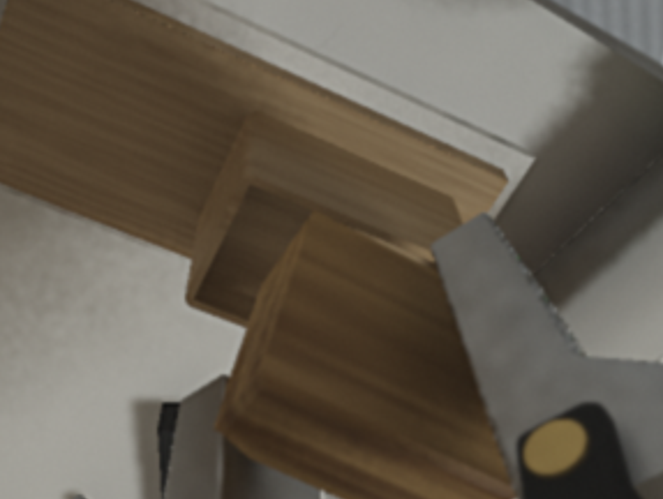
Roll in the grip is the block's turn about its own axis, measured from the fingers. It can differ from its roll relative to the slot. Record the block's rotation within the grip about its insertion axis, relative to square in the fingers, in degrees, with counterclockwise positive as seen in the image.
+29°
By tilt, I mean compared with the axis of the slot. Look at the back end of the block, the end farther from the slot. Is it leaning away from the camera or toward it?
Away
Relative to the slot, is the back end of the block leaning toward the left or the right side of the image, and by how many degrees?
Toward the left side, 16 degrees
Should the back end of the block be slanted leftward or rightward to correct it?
It should be slanted rightward.
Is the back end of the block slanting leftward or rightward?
It slants leftward.
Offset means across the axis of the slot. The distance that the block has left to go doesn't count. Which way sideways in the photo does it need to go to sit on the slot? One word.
left
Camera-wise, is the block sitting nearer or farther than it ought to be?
nearer
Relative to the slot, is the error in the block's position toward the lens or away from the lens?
Toward the lens
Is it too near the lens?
Yes
